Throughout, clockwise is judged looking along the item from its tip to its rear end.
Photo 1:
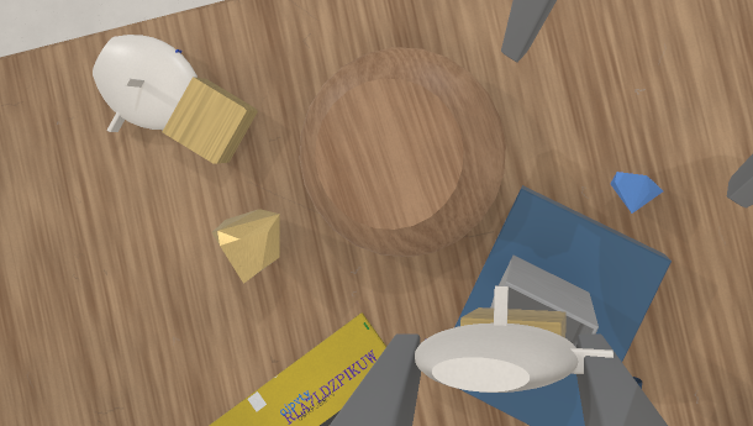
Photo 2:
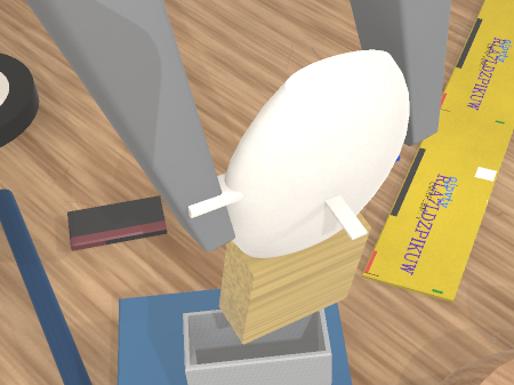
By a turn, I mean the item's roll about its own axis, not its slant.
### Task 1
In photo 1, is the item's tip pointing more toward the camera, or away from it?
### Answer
Away
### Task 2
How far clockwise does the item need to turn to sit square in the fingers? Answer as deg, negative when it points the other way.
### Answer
1.6
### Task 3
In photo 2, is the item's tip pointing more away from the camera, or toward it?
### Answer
Away
